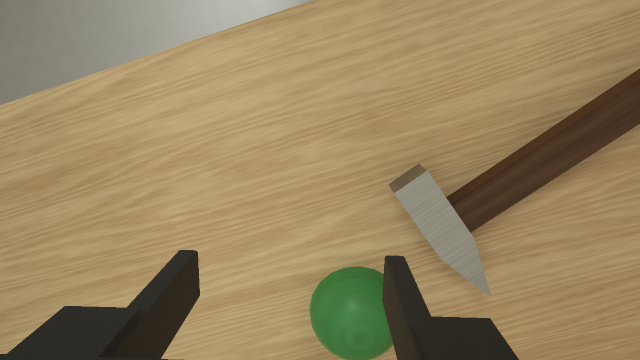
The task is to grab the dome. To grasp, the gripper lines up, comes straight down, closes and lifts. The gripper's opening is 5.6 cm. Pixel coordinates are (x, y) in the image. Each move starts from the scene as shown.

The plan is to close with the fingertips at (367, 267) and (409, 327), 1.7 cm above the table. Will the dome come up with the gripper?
No.

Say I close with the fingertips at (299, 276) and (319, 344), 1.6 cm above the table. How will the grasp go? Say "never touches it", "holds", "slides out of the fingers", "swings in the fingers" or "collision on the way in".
collision on the way in

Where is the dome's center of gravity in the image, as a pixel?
(357, 319)
